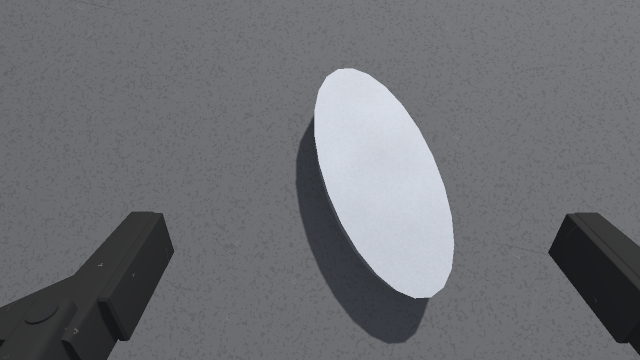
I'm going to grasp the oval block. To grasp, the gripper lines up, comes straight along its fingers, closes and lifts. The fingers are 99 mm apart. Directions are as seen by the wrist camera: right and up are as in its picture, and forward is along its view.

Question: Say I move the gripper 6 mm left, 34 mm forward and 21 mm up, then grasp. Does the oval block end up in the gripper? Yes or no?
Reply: Yes

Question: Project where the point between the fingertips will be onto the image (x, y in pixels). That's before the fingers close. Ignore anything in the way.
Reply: [333, 159]
